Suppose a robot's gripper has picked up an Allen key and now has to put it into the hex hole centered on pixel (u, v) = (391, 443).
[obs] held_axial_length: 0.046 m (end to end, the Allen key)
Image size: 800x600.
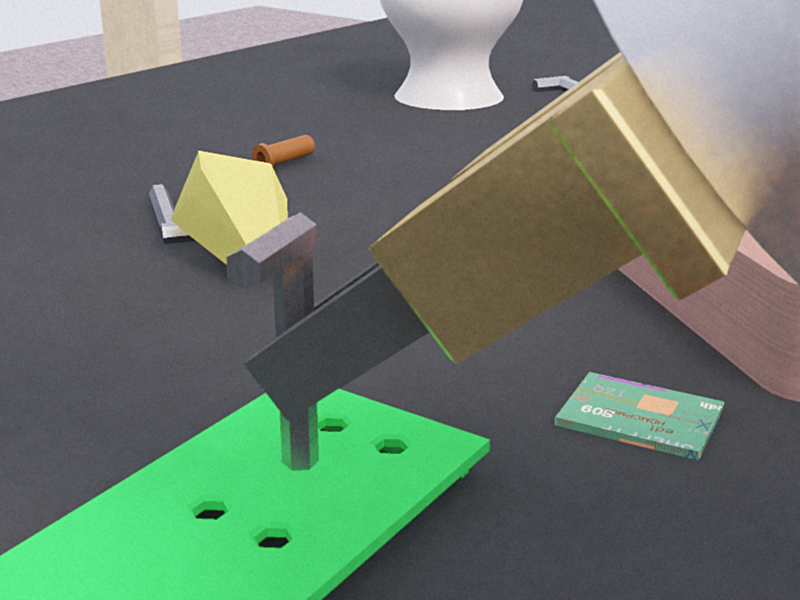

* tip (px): [300, 463]
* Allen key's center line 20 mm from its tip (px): [296, 361]
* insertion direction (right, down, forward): [0.00, 0.91, 0.41]
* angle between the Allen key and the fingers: 50 degrees
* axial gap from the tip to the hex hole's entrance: 11.8 mm
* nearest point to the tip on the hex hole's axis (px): [391, 392]
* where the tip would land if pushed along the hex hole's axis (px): [302, 519]

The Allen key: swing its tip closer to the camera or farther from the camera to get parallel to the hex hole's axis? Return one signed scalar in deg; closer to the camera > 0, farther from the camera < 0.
0

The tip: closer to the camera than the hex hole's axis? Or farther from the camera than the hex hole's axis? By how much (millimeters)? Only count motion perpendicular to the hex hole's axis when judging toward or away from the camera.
25.2 mm closer

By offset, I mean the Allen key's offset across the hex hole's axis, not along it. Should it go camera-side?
No.

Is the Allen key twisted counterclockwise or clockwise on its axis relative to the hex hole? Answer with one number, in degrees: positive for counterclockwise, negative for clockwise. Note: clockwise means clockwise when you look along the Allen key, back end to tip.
10

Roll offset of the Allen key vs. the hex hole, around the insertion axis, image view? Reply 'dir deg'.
ccw 10
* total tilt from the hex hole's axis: 0 degrees
